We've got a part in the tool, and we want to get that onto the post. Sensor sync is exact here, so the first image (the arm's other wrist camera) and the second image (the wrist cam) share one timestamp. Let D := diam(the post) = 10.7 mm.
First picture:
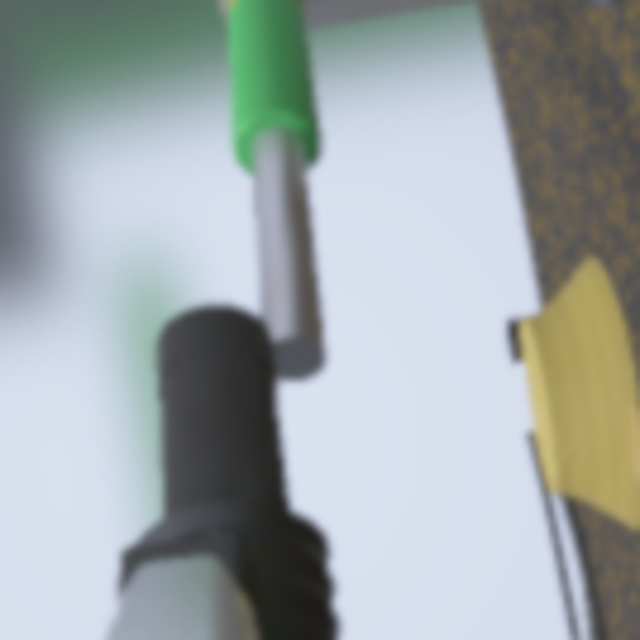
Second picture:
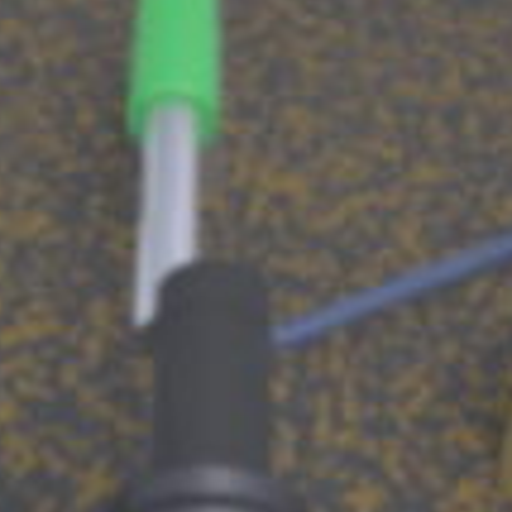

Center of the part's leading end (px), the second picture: (214, 297)
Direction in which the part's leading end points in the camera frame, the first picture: [-0.06, -0.76, 0.64]
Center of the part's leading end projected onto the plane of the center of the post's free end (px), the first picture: (214, 337)
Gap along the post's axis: 1.5 mm
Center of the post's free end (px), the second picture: (165, 339)
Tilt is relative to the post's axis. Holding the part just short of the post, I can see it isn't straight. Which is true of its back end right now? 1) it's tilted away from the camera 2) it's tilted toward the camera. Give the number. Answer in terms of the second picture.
1
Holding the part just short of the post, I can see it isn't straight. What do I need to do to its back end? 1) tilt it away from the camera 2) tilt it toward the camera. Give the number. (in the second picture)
2
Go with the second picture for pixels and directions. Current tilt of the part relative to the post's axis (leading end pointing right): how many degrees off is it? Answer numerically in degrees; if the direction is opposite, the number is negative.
1.3
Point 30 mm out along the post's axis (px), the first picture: (304, 510)
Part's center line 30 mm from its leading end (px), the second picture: (210, 459)
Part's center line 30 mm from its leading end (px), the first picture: (225, 499)
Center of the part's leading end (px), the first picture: (214, 344)
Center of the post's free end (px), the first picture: (294, 359)
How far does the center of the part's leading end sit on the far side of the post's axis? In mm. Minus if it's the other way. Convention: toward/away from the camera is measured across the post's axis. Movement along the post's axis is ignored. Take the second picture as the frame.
-11.2
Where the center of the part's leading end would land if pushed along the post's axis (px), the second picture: (214, 290)
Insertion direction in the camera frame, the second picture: [0.00, -0.77, 0.64]
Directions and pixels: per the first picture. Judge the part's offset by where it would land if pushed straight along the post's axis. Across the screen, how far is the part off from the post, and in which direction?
12.4 mm to the left
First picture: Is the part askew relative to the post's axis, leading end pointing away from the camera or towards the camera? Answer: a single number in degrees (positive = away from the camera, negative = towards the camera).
-0.8
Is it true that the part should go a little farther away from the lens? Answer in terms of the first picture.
Yes
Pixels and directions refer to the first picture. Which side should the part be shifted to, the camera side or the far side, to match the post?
The far side, 5.5 mm.
